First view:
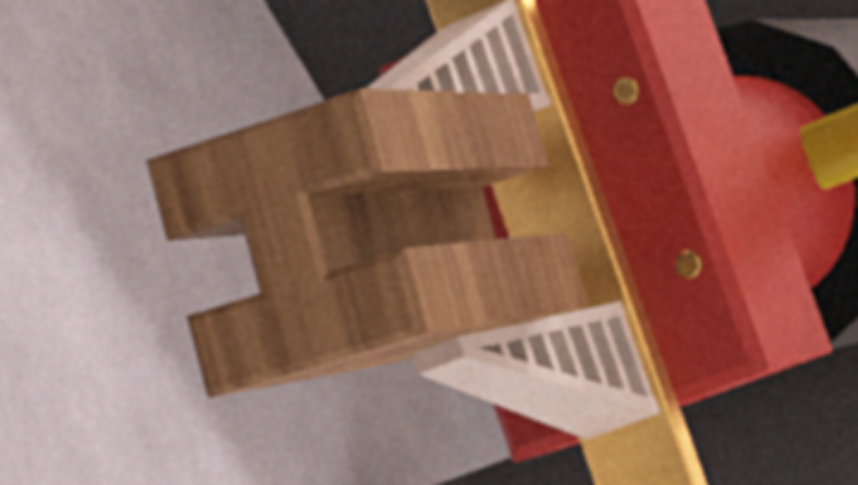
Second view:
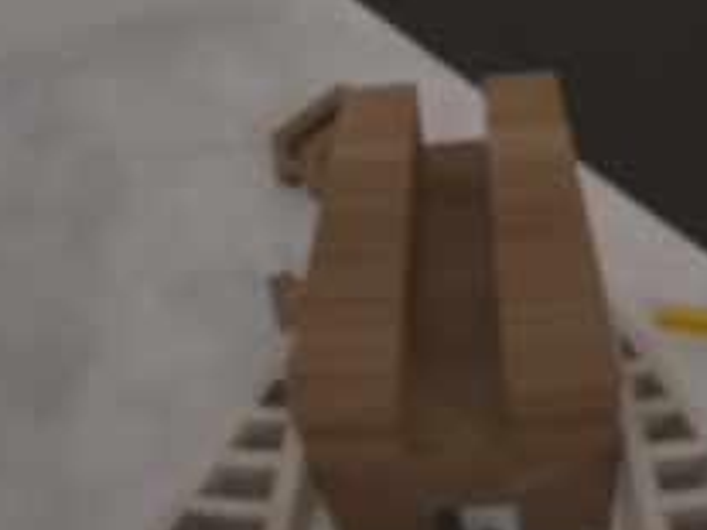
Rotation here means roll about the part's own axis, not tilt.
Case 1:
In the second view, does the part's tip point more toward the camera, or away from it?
away

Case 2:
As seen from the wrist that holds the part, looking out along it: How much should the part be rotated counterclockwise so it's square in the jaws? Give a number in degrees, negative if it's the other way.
-4

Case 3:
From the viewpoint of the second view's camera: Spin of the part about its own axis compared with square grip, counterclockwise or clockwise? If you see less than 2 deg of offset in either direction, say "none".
counterclockwise

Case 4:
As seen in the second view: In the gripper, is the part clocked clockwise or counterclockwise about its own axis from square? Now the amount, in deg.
counterclockwise, 4 deg

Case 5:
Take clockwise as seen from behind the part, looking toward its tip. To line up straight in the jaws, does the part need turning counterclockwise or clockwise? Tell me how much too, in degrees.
clockwise, 4 deg

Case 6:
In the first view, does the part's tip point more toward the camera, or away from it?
toward
